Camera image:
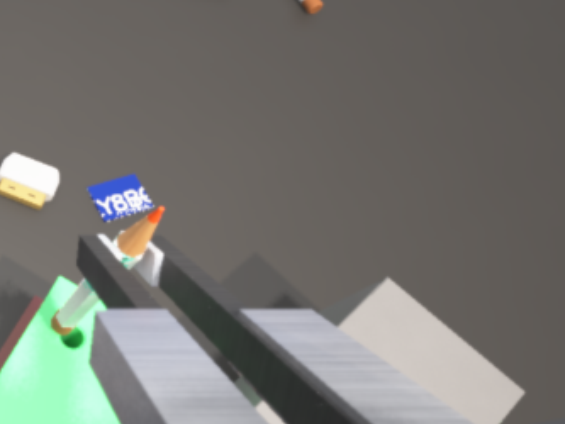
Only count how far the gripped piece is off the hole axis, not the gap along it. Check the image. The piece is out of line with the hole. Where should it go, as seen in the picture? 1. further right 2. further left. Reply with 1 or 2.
1
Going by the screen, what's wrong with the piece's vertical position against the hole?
It's high
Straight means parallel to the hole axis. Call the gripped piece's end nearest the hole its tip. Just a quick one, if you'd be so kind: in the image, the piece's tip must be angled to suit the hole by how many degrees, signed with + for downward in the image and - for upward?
+2.4°
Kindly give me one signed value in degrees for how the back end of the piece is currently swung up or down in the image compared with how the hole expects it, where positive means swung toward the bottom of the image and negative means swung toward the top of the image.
+2.4°
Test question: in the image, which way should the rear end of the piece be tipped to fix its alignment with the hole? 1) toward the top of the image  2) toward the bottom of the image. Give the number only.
1
